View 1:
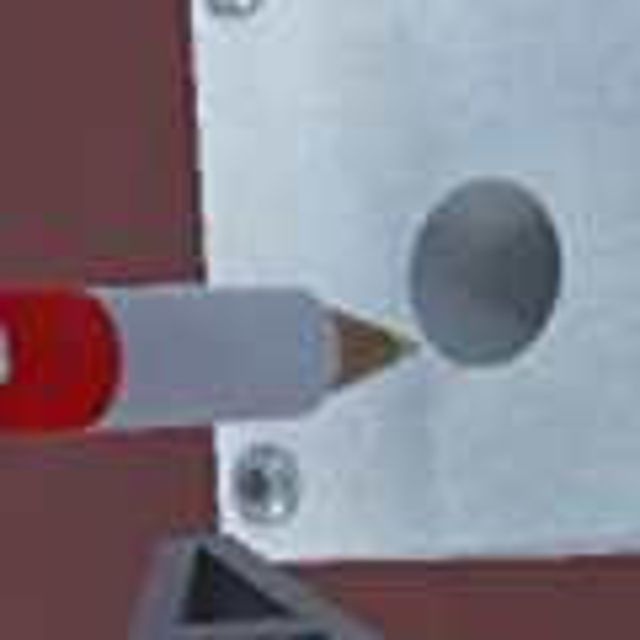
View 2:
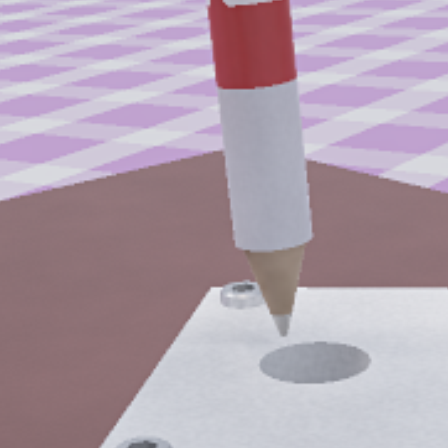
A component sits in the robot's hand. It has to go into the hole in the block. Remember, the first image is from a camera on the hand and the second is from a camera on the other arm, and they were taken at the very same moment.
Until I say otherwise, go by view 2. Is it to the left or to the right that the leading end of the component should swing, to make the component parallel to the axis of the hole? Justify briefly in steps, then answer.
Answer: Leading end at (283, 335)
30 mm back along its center line: (256, 78)
If it were straight, that would be at (269, 77)
The difference has a component of 13.6 px to the left
At about 9.17 px/mm, that's 13.6 / 9.17 = 1.5 mm
Its rear end leans asin(1.5 / 30) = 3° that way, so its leading end points to the right
Answer: Left
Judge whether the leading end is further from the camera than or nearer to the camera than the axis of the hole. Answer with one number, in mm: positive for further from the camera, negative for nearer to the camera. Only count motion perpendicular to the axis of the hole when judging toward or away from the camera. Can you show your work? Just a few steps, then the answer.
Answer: View 2: leading end at (283, 335), hole at (314, 362)
View 1: leading end at (415, 347), hole at (483, 273)
Let g be the gap along the axis, d the offset away from view 2's camera, and s the offset to the right in view 2
s ≈ -3.4 mm
In view 2 it looks 3.3 mm out along the axis: 0.93 g + 0.37 d = 3.3
In view 1 it looks 3.8 mm out along the axis: 0.66 g + 0.69 d + 0.28 s = 3.8
Solving: g = 1.3 mm, d = 5.6 mm
Answer: +5.6
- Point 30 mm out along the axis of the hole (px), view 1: (134, 254)
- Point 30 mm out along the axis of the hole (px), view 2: (302, 98)
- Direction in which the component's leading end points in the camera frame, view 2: [0.11, 0.93, 0.36]
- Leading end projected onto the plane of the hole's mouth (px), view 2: (284, 346)
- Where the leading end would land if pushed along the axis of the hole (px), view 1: (430, 348)
